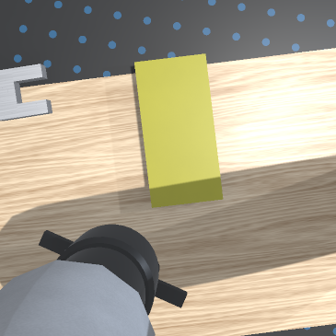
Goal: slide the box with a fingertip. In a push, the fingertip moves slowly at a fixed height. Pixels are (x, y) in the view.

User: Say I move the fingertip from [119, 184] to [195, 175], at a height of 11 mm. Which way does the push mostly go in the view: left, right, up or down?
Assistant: right

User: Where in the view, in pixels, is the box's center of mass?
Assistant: [179, 130]

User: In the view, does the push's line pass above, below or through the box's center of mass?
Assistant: Below it

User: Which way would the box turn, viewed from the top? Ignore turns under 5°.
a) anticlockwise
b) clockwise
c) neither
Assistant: a
